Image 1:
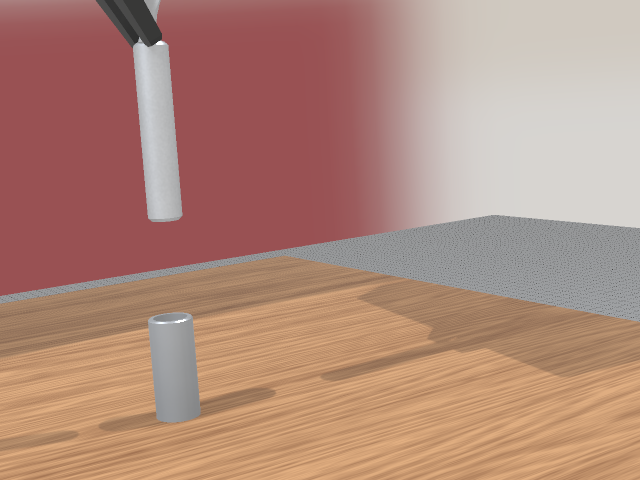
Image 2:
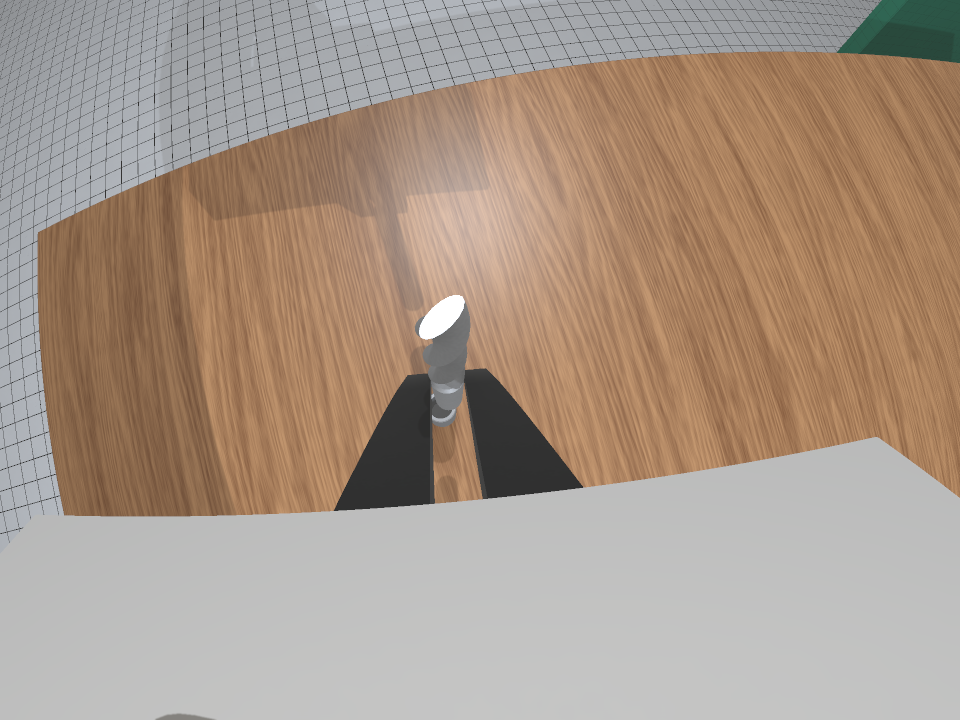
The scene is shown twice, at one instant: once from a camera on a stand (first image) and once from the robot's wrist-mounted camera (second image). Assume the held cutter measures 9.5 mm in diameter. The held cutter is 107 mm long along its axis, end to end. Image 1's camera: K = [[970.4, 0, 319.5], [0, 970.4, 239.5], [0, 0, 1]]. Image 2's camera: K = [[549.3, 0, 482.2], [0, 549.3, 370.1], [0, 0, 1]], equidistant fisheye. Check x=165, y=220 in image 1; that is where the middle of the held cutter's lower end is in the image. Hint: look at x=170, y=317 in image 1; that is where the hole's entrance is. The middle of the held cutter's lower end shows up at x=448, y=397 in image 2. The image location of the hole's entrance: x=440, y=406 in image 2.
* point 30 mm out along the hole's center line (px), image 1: x=161, y=212
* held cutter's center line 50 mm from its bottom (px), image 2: x=446, y=374
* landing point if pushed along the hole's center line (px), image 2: x=449, y=405
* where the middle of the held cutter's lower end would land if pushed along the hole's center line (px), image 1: x=174, y=319
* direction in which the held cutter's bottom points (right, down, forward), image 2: [-0.05, 0.17, 0.98]
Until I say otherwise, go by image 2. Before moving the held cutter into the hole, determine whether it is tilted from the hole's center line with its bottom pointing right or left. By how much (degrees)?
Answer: 0°
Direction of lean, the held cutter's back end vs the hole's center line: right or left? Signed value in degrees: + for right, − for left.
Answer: 0
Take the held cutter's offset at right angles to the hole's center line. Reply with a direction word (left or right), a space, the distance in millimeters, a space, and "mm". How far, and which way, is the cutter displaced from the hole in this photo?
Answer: right 3.6 mm
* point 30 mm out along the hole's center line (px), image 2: x=438, y=397
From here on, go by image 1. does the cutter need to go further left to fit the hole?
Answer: yes
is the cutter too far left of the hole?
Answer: no
